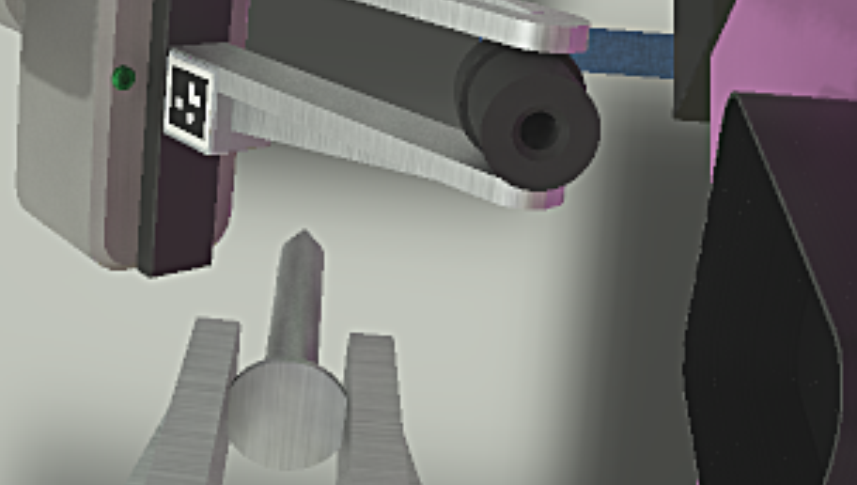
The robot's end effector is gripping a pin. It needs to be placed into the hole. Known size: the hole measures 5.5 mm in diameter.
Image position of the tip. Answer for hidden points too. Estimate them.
[304, 232]
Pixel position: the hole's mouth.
[541, 133]
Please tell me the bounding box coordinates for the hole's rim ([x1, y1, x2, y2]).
[521, 114, 560, 152]
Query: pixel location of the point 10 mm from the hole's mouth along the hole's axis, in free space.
[553, 155]
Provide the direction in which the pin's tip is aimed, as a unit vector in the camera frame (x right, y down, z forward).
[0.02, -0.19, 0.98]
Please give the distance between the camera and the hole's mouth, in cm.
16.6 cm
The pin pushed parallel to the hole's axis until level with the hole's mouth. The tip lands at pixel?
[307, 190]
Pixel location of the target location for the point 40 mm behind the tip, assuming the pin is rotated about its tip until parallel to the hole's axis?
[293, 383]
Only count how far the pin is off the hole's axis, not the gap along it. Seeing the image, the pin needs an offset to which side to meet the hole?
The right
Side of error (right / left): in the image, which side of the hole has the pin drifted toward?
Left
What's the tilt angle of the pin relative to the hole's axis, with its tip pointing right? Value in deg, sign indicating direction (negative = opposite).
1
